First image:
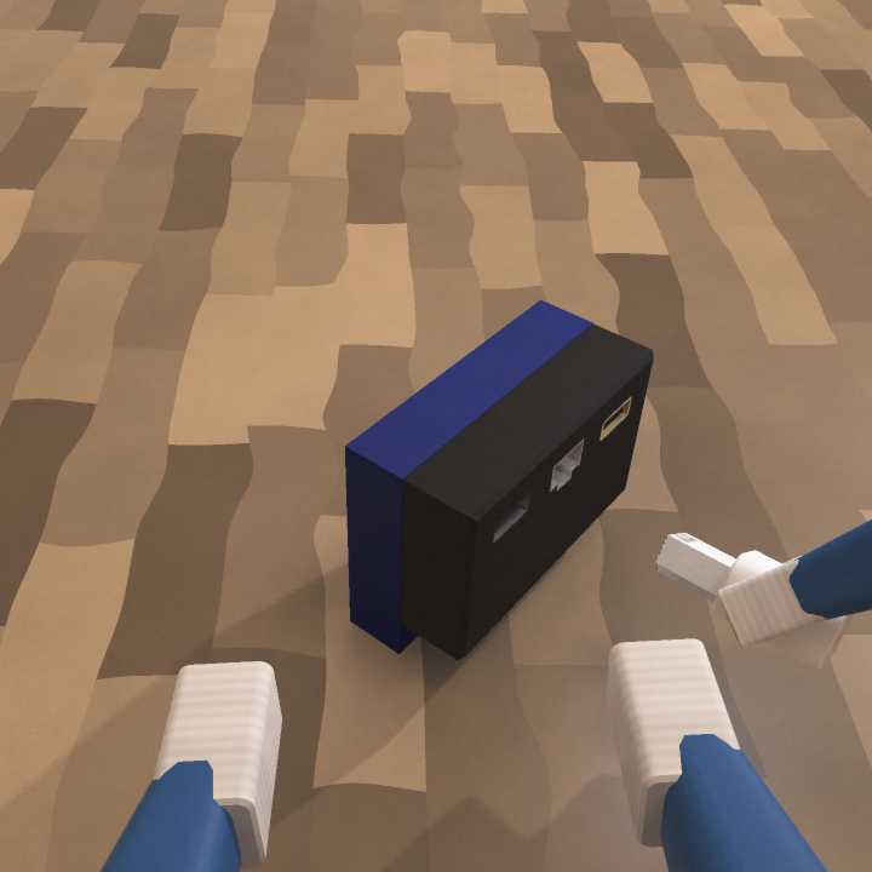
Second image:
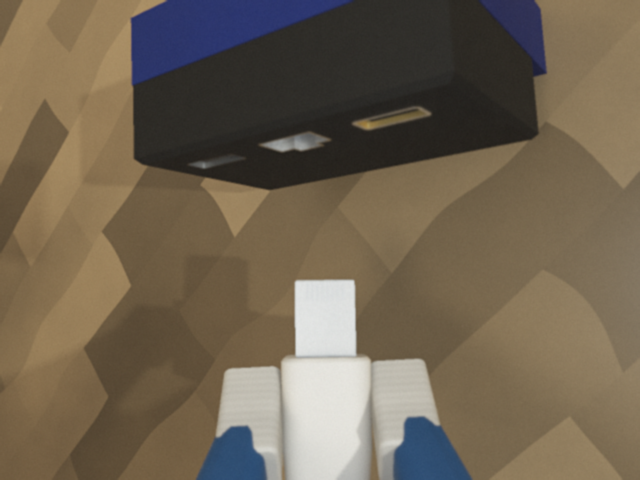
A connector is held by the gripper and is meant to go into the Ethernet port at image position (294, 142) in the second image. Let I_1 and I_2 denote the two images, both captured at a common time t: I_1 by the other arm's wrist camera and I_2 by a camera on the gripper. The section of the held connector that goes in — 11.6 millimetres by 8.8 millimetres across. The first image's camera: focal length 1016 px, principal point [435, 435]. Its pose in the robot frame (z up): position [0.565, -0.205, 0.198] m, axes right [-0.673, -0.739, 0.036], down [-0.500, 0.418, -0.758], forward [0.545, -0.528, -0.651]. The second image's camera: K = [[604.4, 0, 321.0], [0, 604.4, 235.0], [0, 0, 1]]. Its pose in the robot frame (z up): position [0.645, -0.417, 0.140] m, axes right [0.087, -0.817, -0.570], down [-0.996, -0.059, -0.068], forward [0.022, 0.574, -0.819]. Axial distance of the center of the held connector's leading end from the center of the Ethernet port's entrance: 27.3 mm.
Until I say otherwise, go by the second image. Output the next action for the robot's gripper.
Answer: Roll the connector 35° anticlockwise, as seen from its tail end. Shift the connector 4.6 mm to the left and 6.2 mm nearer to the camera. Then slide it straight in.
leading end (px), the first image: [669, 546]
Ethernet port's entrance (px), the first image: [566, 465]
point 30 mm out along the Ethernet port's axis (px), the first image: [687, 527]
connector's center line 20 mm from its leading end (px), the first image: [755, 592]
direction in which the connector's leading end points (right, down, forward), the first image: [-0.77, -0.42, 0.48]
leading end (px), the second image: [324, 281]
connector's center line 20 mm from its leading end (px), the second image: [326, 381]
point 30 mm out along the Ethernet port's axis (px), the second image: [301, 294]
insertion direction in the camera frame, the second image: [-0.05, -0.99, 0.12]
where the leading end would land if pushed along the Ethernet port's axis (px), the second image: [318, 149]
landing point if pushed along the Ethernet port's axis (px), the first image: [563, 490]
